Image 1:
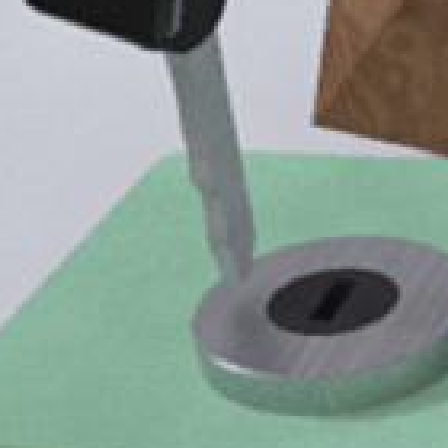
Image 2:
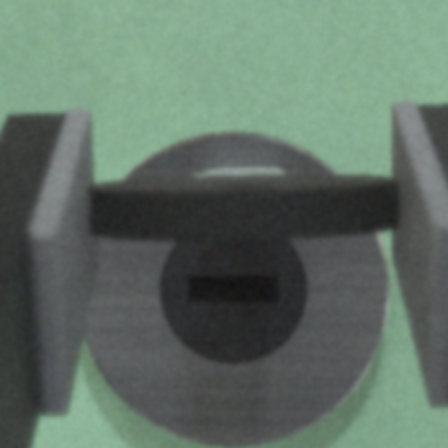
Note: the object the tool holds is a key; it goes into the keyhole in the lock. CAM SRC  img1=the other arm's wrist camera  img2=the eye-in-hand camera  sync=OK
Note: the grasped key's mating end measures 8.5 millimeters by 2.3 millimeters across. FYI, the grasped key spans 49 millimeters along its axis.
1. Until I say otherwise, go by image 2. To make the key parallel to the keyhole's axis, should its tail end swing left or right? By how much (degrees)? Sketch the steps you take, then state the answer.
Tip at (233, 179)
30 mm back along its center line: (241, 198)
If it were straight, that would be at (231, 192)
The difference has a component of 9.4 px right
At about 12.92 px/mm, that's 9.4 / 12.92 = 0.7 mm
Its tail end leans asin(0.7 / 30) = 1° that way, so its tip points left
Answer: 1° left
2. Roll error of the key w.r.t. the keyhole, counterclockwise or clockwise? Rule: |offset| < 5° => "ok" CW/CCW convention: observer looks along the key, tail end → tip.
ok
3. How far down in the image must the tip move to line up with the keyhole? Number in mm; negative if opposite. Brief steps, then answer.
Tip at (233, 179), keyhole at (233, 289)
Gap along the axis ≈ 2.3 mm
Pushed straight in, it lands at (233, 178)
Its miss has a component of 110.5 px up in the image
Scale that way ≈ 10.27 px/mm
Offset = 110.5 / 10.27 = 10.8 mm
Answer: 10.8
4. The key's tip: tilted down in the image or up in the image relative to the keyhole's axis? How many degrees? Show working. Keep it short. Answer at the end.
Tip at (233, 179)
30 mm back along its center line: (241, 198)
If it were straight, that would be at (231, 192)
The difference has a component of 5.5 px down in the image
At about 12.96 px/mm, that's 5.5 / 12.96 = 0.4 mm
Its tail end leans asin(0.4 / 30) = 1° that way, so its tip points up in the image
Answer: 1° up
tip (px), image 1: (236, 277)
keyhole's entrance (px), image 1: (333, 301)
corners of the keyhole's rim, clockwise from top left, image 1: (335, 280), (358, 281), (330, 323), (307, 321)
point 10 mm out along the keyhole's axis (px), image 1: (317, 218)
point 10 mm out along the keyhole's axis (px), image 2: (233, 300)
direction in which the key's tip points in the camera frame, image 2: [-0.01, 0.03, 1.00]
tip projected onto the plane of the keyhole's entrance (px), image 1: (240, 295)
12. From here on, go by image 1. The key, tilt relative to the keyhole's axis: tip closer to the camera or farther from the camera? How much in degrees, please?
1° closer
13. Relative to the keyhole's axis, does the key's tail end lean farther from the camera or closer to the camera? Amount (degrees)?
1° farther
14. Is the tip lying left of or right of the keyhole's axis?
left
